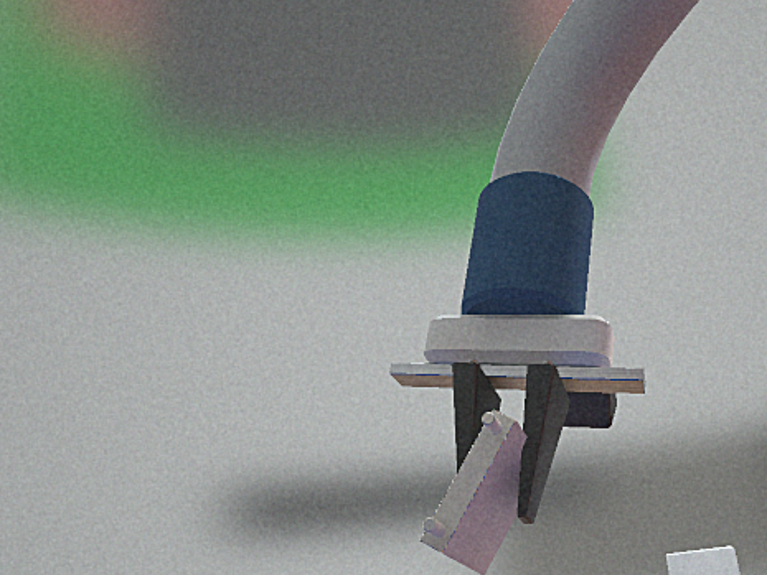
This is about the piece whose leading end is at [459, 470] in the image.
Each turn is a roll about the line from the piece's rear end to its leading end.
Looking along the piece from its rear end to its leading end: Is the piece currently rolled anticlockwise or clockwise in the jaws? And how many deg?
anticlockwise, 22.0°
